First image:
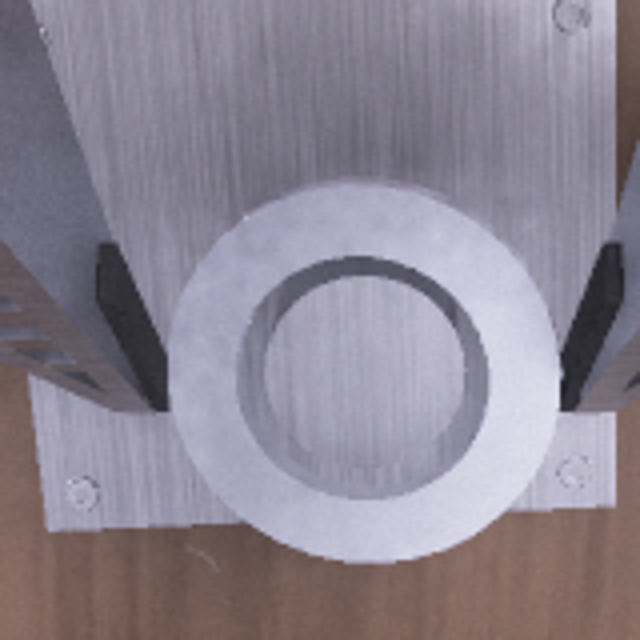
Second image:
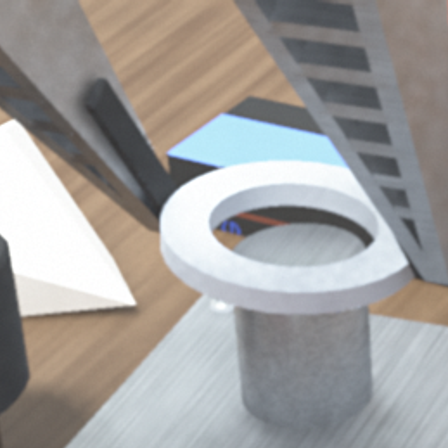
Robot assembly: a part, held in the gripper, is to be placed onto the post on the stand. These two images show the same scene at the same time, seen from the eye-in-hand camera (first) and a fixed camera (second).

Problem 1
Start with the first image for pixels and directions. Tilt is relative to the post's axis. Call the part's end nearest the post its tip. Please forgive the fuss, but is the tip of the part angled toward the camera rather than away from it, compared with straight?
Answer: Yes

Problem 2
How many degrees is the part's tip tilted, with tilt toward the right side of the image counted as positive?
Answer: 6°

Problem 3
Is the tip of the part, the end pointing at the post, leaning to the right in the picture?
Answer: Yes

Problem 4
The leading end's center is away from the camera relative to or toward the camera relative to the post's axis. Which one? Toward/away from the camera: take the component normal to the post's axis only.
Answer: Toward

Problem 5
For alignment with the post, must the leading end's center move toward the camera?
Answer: No
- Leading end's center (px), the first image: [365, 369]
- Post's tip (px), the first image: [364, 374]
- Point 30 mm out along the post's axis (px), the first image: [361, 463]
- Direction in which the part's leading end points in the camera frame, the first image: [0.10, -0.35, 0.93]
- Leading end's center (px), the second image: [292, 246]
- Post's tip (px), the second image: [297, 256]
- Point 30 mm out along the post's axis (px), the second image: [285, 88]
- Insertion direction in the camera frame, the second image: [0.07, 0.82, 0.56]
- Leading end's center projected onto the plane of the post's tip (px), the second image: [293, 259]
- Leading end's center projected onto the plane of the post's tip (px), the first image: [366, 363]
